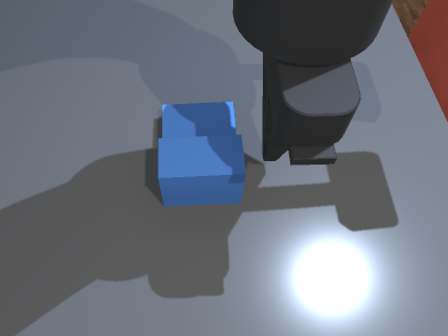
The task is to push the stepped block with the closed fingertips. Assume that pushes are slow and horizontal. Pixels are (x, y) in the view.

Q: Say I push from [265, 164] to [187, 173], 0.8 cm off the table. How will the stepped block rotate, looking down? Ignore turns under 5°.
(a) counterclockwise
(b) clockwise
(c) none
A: b
